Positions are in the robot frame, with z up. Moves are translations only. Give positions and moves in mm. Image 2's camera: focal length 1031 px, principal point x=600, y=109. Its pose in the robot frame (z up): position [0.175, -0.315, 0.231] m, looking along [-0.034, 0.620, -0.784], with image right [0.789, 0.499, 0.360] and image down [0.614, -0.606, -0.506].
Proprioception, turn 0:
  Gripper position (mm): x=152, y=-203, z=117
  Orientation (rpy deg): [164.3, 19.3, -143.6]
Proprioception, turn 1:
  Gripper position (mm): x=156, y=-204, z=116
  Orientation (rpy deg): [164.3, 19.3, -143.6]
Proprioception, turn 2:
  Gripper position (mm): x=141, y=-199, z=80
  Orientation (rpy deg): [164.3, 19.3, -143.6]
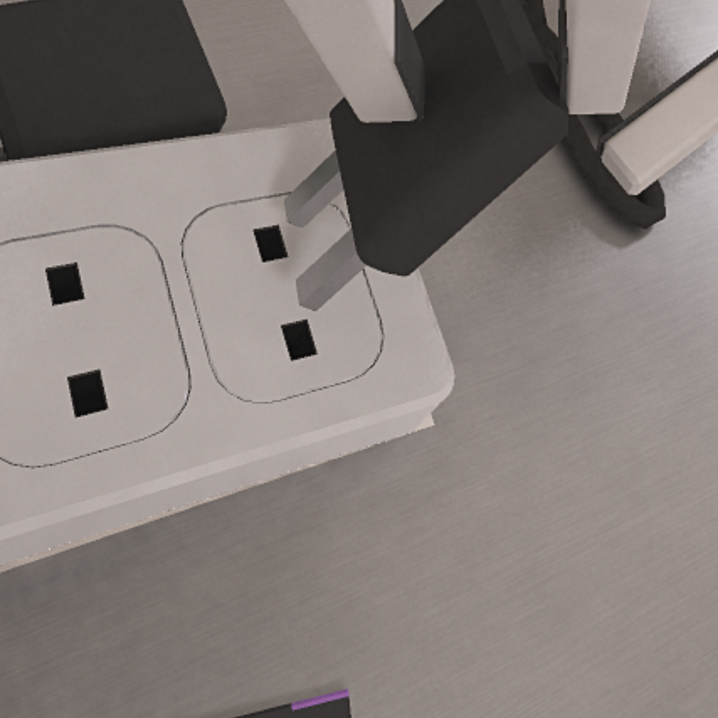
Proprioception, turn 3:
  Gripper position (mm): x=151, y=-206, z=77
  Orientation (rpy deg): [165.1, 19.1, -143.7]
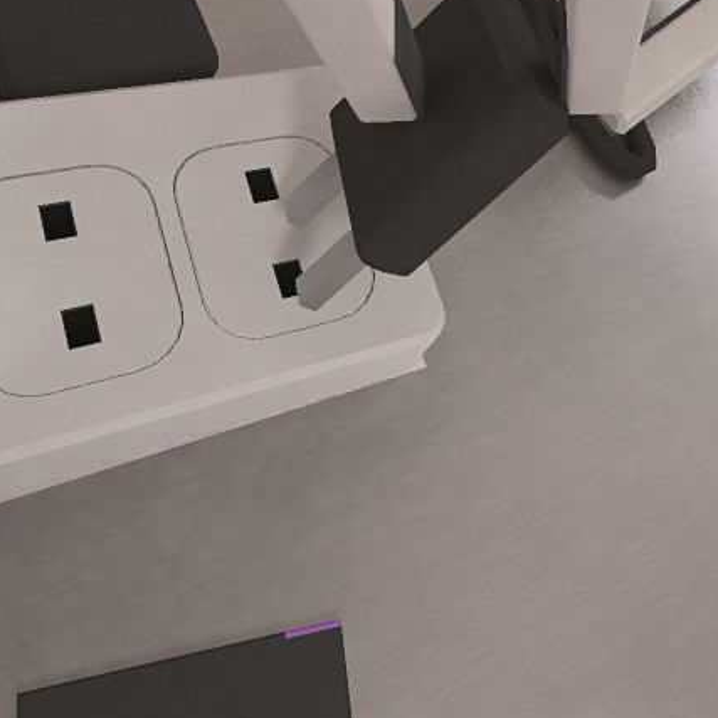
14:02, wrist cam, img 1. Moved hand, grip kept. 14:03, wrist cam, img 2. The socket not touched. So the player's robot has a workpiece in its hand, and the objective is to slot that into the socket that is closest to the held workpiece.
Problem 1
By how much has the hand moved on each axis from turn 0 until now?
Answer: x=-1, y=-3, z=-40
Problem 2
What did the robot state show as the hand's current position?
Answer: x=151, y=-206, z=77
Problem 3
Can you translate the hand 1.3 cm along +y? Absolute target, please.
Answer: x=151, y=-193, z=77
